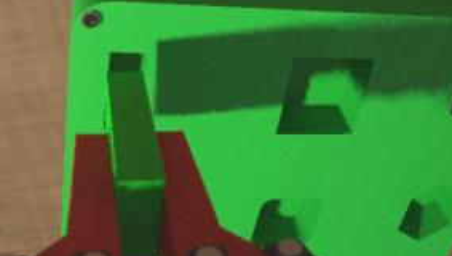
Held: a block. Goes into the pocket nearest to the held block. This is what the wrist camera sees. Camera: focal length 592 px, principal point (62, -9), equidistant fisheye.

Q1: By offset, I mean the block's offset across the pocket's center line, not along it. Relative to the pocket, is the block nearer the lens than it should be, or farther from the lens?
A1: Nearer
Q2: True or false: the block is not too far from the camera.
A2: True
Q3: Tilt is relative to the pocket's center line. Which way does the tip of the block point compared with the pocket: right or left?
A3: Left
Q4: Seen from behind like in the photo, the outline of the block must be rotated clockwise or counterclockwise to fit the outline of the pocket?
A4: clockwise
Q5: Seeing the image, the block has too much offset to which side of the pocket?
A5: The left
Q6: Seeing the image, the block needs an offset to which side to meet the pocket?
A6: The right
